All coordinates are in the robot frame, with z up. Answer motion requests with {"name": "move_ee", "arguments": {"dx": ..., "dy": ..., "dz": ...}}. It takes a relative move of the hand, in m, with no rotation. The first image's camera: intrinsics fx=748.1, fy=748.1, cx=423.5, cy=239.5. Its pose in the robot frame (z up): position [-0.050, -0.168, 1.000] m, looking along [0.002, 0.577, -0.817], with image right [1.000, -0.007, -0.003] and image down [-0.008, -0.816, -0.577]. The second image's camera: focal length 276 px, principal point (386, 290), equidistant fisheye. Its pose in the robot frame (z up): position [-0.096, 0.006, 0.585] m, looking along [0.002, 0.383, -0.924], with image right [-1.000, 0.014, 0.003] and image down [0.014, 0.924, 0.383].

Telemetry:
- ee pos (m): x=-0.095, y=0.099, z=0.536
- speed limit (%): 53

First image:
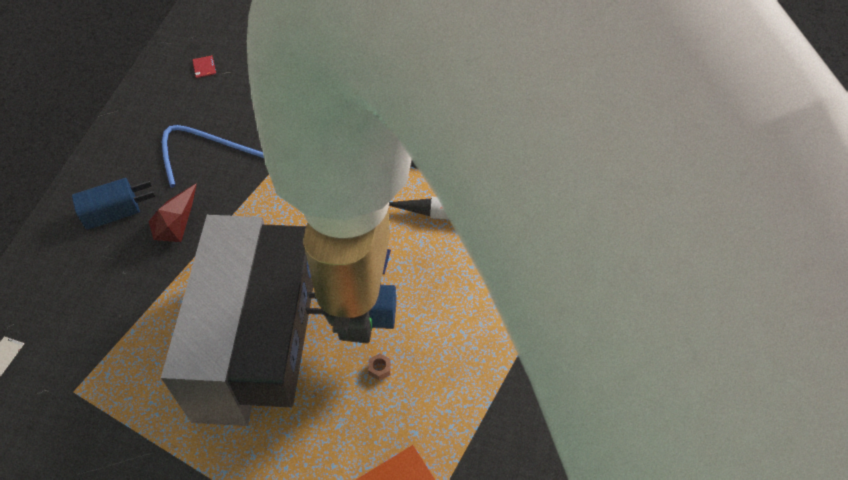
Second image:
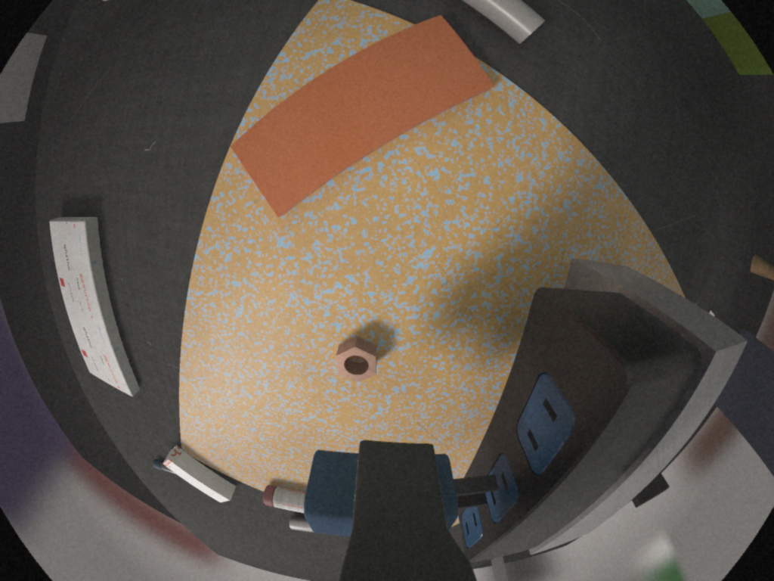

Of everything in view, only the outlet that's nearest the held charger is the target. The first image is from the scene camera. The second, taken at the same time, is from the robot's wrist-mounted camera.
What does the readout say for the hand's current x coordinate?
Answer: -0.095 m
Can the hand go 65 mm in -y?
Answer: {"name": "move_ee", "arguments": {"dx": 0.000, "dy": -0.065, "dz": 0.000}}
